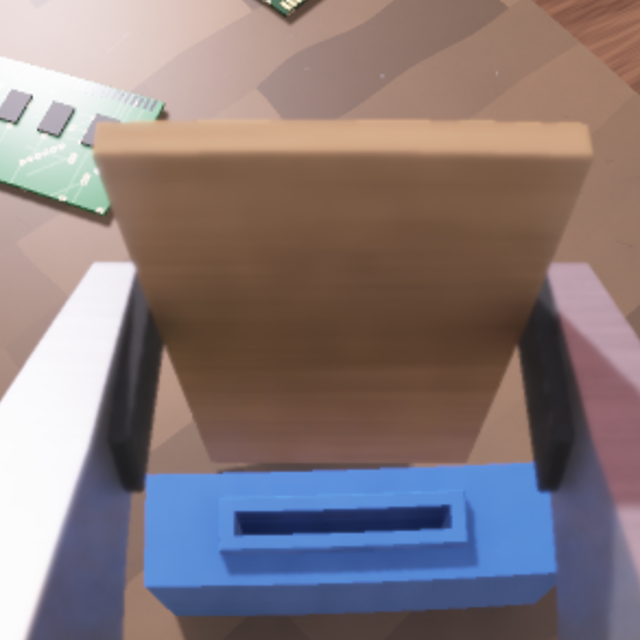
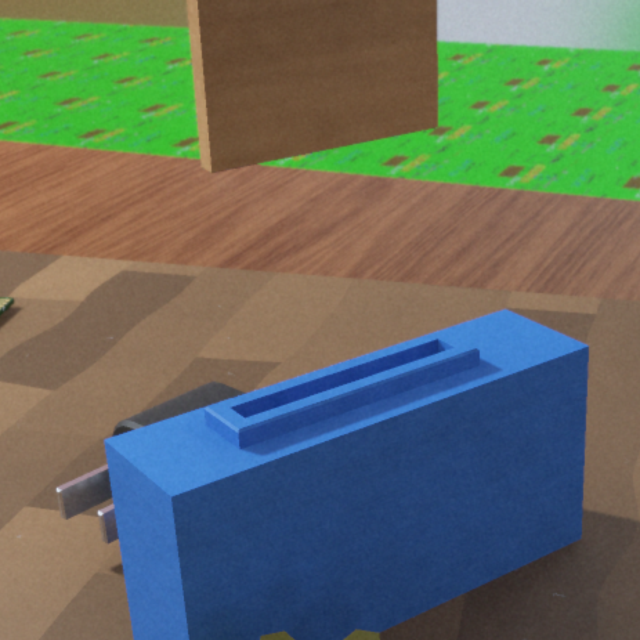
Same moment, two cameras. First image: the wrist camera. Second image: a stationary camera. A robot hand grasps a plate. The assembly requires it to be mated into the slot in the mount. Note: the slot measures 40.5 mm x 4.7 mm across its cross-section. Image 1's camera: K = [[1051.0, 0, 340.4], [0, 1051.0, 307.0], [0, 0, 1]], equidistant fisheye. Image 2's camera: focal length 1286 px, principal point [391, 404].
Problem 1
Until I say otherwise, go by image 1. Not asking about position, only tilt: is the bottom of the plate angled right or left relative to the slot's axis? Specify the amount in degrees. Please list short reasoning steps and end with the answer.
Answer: Bottom at [338, 453]
50 mm back along its center line: [340, 324]
If it were straight, that would be at [338, 318]
The difference has a component of 2.5 px right
At about 9.21 px/mm, that's 2.5 / 9.21 = 0.3 mm
Its tail end leans asin(0.3 / 50) = 0° that way
Answer: 0°

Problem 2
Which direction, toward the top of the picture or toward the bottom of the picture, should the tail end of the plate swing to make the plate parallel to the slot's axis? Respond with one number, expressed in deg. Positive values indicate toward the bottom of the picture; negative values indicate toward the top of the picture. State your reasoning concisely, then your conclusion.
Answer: Bottom at [338, 453]
50 mm back along its center line: [340, 324]
If it were straight, that would be at [338, 318]
The difference has a component of 6.4 px toward the bottom of the picture
At about 8.39 px/mm, that's 6.4 / 8.39 = 0.8 mm
Its tail end leans asin(0.8 / 50) = 1° that way, so its bottom points toward the top of the picture
Answer: -1

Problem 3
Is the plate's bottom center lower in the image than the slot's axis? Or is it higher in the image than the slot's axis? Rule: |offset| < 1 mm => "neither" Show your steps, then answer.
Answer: Bottom at [338, 453], slot at [343, 520]
Gap along the axis ≈ 37.0 mm
Pushed straight in, it lands at [339, 511]
Its miss has a component of 9.2 px toward the top of the picture
Scale that way ≈ 5.19 px/mm
Offset = 9.2 / 5.19 = 1.8 mm
Answer: Higher

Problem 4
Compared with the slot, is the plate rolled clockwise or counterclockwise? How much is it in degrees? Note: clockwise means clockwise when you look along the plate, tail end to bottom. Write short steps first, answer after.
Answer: Across its bottom, its midline runs from [211, 452] to [466, 453]
Matched to the slot, that would run from [211, 456] to [465, 449]
So it's rolled about 2° clockwise
Answer: Clockwise, 2°

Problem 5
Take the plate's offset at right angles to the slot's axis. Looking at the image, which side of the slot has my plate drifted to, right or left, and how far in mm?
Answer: Left, 0.7 mm

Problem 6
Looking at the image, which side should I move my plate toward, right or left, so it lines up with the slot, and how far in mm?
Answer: Right, 0.7 mm

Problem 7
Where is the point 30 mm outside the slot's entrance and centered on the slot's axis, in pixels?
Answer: [343, 477]

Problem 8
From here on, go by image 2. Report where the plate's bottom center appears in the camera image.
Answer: [325, 147]

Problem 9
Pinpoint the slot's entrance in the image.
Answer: [347, 376]

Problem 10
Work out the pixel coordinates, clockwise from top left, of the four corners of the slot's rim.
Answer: [229, 407], [437, 338], [455, 347], [244, 418]

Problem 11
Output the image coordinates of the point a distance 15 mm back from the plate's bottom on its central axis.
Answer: [320, 44]

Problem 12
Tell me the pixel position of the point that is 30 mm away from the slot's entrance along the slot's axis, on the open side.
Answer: [337, 194]

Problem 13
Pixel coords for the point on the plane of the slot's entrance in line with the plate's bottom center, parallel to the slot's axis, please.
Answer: [337, 373]
